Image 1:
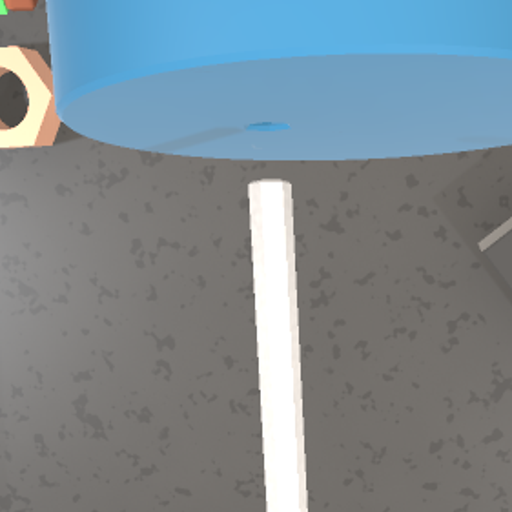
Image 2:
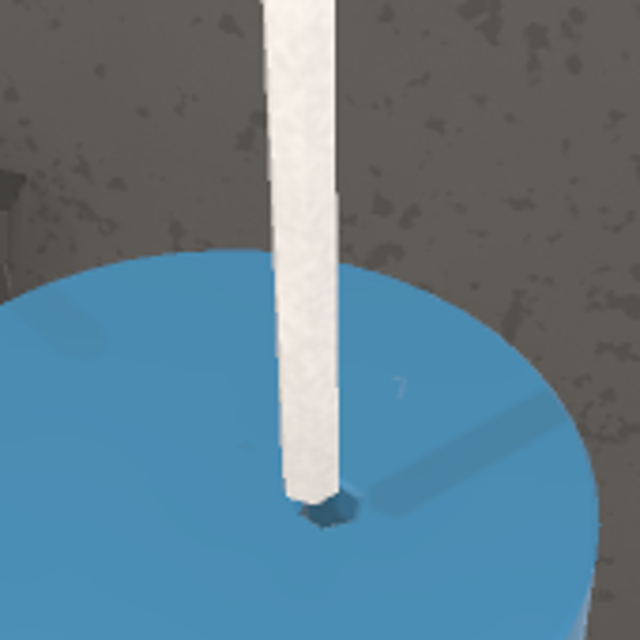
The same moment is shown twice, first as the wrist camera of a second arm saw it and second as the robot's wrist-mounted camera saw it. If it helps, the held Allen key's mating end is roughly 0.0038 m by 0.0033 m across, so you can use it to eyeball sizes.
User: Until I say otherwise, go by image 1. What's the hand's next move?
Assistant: Roll the held Allen key 20° clockwise, as seen from its back end. Shift the held Allen key 3.9 mm away from the viewer. Then push it straight in.
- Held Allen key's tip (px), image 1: (269, 181)
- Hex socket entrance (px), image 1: (267, 126)
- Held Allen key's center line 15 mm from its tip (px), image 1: (278, 349)
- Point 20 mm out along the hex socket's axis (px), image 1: (279, 343)
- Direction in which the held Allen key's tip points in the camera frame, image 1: [-0.04, -0.99, -0.16]
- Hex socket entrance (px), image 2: (329, 501)
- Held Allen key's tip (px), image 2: (310, 485)
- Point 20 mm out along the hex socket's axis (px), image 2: (325, 262)
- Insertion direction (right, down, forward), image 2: [-0.01, 0.60, 0.80]
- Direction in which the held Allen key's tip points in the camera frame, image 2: [-0.01, 0.60, 0.80]
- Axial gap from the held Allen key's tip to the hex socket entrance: 5.4 mm
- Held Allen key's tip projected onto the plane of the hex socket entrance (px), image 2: (312, 543)
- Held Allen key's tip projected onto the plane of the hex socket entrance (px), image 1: (266, 119)
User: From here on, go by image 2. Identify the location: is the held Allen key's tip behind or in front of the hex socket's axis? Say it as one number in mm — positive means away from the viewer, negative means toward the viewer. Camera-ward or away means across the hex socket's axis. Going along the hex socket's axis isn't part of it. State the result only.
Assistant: -3.7
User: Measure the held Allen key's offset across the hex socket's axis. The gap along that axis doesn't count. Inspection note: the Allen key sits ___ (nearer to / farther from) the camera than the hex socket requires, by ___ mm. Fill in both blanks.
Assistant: Nearer to, 3.7 mm
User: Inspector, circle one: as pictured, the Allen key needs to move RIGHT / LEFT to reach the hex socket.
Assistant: Right
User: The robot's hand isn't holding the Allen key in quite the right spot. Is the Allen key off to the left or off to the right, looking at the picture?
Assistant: It's off to the left.
